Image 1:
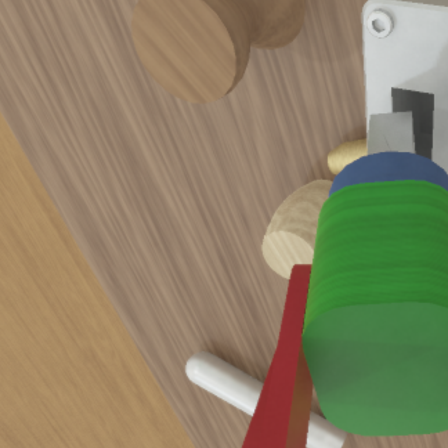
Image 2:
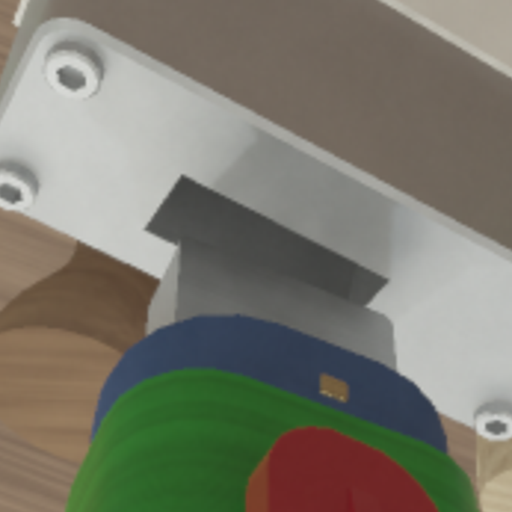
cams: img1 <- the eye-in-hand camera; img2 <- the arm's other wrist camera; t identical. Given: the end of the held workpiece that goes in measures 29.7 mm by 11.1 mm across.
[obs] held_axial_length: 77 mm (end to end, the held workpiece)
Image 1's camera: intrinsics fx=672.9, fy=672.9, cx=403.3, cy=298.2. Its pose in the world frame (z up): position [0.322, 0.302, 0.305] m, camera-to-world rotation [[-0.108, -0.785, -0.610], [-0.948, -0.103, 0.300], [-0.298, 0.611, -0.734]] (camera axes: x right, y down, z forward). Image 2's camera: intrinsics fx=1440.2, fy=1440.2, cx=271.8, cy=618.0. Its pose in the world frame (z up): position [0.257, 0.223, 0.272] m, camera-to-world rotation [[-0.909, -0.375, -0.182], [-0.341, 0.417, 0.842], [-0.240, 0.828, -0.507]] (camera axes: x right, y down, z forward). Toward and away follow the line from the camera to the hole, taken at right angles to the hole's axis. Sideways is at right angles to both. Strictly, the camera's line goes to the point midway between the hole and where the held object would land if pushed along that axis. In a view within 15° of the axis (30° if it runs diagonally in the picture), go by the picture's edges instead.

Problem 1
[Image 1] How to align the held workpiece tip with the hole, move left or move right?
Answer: Right
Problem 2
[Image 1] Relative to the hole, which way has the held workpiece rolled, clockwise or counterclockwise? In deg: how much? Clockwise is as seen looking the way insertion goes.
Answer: Counterclockwise, 5°
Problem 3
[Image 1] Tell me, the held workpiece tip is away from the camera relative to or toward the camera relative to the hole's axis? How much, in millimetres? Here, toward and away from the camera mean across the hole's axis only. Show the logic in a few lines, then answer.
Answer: Image 1: leading end at (396, 157), hole at (412, 140)
Image 2: leading end at (271, 307), hole at (267, 255)
Let g be the gap along the axis, d the offset away from image 1's camera, and s the offset to the right in image 1
s ≈ -1.6 mm
In image 1 it looks 6.3 mm out along the axis: 0.59 g + 0.81 d + 0.01 s = 6.3
In image 2 it looks 1.9 mm across the axis (right is positive): 0.71 d + 0.7 s = 1.9
Solving: g = 4.9 mm, d = 4.3 mm
Final answer: Away, 4.3 mm
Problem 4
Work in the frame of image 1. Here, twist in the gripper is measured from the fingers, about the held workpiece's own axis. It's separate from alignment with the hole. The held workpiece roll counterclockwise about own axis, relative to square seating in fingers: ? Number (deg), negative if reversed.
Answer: +5
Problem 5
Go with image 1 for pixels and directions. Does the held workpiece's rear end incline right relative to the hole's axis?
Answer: Yes
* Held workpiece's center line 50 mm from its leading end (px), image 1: (394, 282)
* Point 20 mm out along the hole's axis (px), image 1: (390, 180)
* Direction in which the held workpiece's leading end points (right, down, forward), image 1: [0.00, -0.72, 0.69]
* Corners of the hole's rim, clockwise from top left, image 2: (181, 173), (390, 280), (344, 328), (143, 229)
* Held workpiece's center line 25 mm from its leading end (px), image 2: (271, 428)
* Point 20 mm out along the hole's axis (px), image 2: (242, 376)
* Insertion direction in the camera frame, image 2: [0.15, -0.87, 0.47]
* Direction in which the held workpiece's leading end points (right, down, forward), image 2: [0.00, -0.72, 0.69]
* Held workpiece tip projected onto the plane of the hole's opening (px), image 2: (277, 279)
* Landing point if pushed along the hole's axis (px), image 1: (401, 147)
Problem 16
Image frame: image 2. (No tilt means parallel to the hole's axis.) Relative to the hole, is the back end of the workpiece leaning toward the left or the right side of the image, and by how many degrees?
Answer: Toward the right side, 6 degrees
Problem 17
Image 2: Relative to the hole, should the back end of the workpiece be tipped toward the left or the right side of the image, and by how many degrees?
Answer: Toward the left side, 6 degrees
